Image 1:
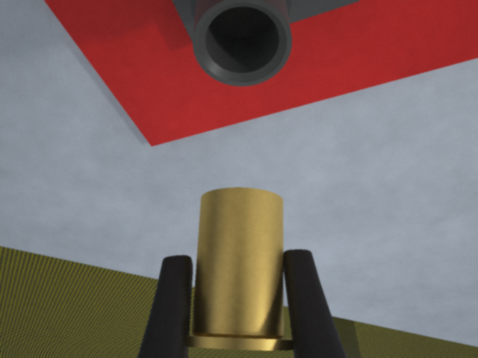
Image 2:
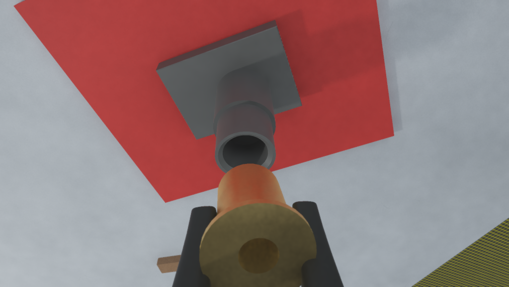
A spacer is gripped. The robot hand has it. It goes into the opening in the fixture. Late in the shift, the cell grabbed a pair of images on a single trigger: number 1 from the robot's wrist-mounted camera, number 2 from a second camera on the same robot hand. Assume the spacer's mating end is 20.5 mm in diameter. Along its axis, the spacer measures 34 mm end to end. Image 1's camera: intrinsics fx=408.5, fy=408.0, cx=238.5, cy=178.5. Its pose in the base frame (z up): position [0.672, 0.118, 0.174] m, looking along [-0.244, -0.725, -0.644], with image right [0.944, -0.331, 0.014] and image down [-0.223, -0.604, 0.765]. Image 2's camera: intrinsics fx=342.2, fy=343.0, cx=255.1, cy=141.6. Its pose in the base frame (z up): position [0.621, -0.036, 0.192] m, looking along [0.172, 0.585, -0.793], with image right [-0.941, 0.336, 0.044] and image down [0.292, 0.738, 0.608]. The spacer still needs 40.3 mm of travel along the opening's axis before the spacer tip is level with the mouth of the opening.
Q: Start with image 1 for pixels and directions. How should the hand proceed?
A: Swing the spacer's back end 3° right and 20° towards the camera, pivoting on its leading end. Shift the spacer 1 mm right and 18 mm towards the camera. Then guide it straight in.
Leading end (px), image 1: (241, 200)
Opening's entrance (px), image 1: (242, 46)
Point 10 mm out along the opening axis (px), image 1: (243, 67)
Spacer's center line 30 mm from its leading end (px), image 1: (237, 329)
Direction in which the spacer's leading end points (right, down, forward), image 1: [0.03, -0.94, 0.34]
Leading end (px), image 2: (248, 192)
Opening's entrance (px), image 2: (245, 156)
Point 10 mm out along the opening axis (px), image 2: (245, 171)
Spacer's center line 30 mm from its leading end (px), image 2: (257, 246)
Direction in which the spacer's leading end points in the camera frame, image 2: [-0.09, -0.30, 0.95]
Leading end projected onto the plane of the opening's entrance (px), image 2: (246, 123)
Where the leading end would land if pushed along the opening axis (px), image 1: (239, 97)
